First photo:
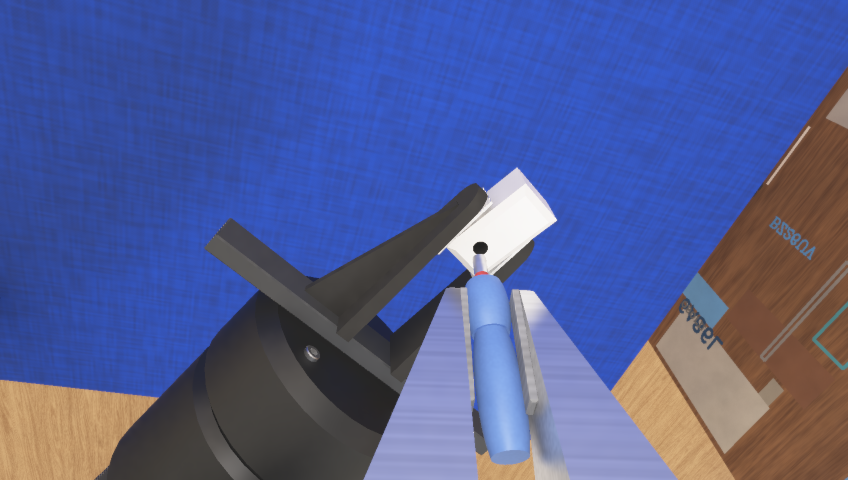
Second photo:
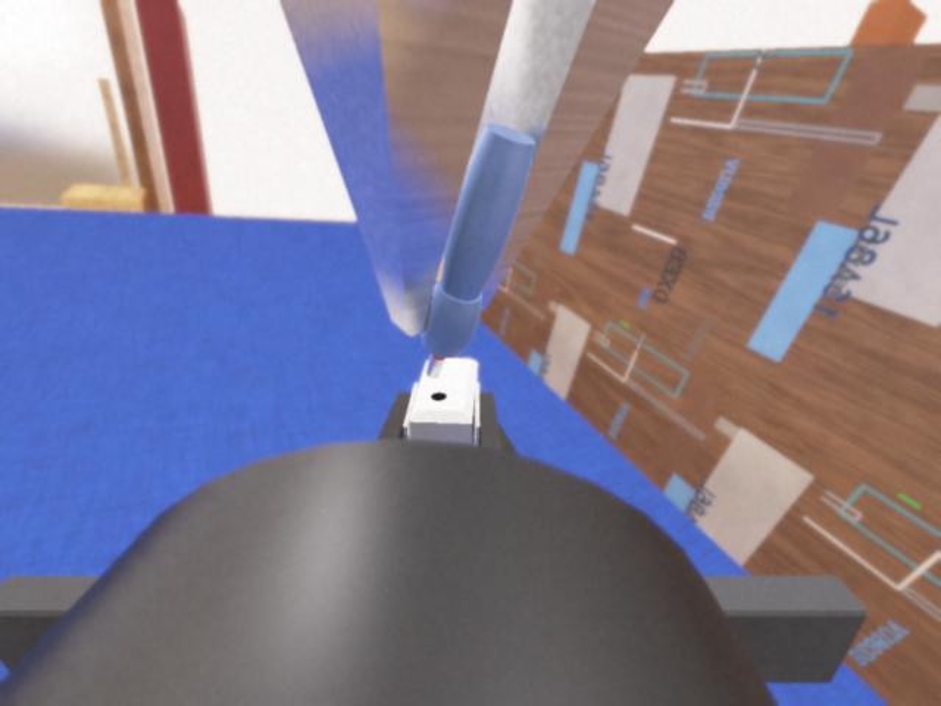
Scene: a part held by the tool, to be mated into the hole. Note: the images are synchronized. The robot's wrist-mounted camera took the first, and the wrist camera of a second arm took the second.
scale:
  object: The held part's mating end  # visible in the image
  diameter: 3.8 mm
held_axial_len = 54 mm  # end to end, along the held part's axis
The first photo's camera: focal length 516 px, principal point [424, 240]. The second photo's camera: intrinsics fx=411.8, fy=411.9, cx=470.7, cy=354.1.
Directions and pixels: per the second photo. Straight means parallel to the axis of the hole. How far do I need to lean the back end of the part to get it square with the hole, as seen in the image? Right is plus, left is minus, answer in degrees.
-15°

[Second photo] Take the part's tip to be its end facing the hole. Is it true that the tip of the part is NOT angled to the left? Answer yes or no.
no

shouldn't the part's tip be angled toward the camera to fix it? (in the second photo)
yes

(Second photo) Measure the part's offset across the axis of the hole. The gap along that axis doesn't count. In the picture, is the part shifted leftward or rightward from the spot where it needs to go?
It's shifted leftward.

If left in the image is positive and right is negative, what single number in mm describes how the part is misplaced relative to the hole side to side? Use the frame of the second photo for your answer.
+1 mm

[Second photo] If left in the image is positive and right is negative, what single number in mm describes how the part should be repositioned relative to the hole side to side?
-1 mm
